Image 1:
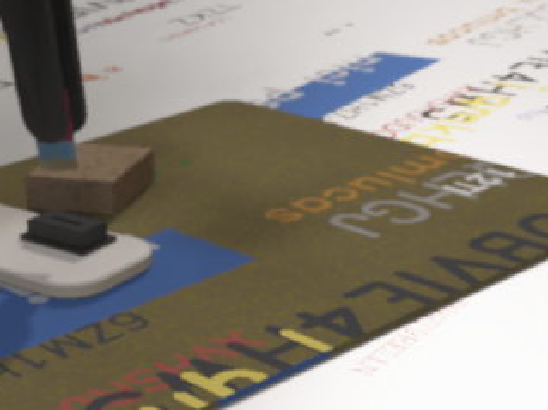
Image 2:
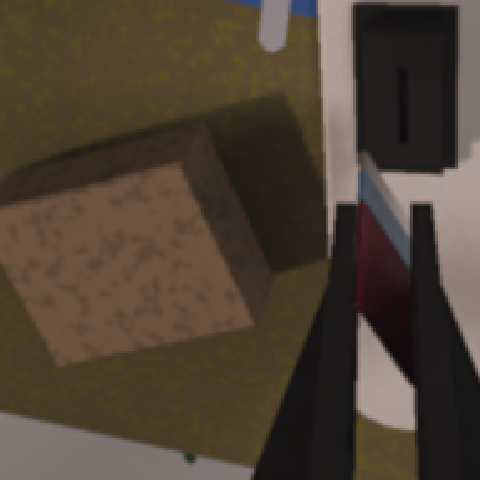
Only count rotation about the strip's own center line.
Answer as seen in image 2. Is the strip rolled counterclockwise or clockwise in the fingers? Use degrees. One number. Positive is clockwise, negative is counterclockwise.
-28.7
